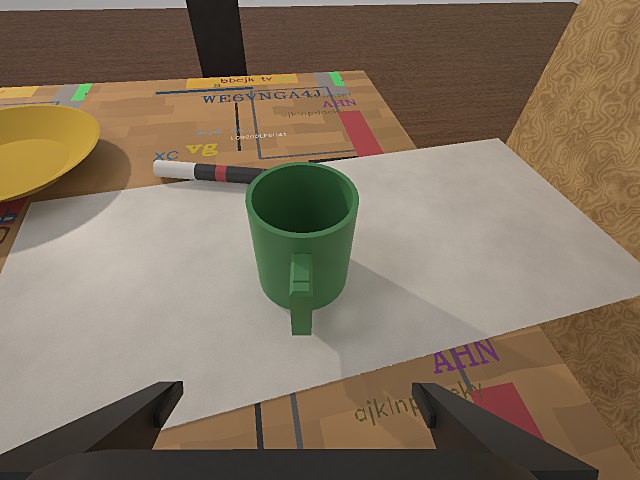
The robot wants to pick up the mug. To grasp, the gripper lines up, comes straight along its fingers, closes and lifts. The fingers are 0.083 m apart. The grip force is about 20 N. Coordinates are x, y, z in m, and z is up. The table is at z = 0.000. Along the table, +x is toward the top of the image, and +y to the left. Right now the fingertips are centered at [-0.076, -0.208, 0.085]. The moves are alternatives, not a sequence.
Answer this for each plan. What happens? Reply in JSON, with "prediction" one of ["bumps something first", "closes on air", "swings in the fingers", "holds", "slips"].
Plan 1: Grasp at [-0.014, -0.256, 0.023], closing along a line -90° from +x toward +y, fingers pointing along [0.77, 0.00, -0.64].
{"prediction": "bumps something first"}
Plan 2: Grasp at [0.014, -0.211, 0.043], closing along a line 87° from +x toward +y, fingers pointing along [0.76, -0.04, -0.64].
{"prediction": "holds"}
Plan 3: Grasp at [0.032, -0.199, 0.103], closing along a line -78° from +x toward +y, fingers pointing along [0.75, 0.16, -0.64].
{"prediction": "closes on air"}
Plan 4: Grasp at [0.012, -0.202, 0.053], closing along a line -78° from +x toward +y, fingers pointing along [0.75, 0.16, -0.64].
{"prediction": "holds"}
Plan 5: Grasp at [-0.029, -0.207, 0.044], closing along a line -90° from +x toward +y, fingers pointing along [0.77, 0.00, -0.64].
{"prediction": "closes on air"}
